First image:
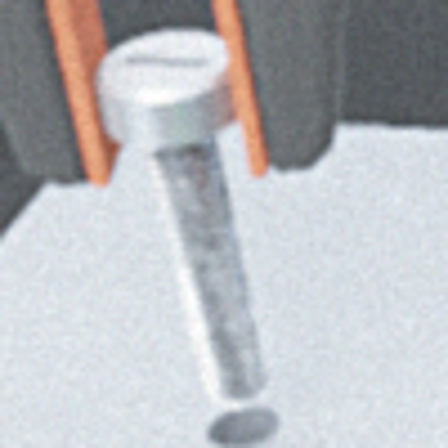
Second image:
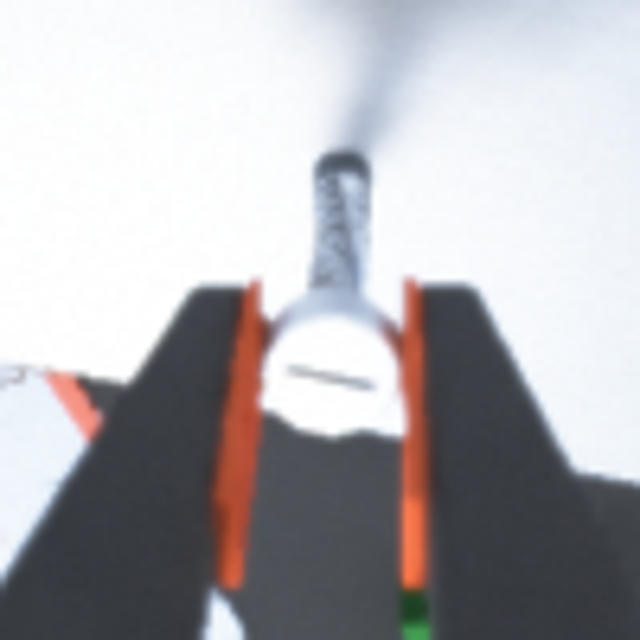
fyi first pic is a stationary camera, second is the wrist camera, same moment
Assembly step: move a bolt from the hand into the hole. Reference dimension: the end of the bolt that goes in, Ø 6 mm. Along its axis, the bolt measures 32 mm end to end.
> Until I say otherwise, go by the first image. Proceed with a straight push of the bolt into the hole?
Yes. It's lined up and straight, so push it straight in.
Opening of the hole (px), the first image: (243, 426)
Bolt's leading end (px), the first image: (235, 391)
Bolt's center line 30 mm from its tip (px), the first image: (170, 84)
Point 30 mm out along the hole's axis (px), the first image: (178, 128)
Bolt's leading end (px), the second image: (340, 199)
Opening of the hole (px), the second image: (341, 178)
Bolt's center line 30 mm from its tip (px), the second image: (331, 364)
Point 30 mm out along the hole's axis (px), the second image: (331, 339)
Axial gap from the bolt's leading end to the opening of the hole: 4.0 mm
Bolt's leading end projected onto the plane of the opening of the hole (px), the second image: (341, 180)
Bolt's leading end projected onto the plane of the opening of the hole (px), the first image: (243, 428)
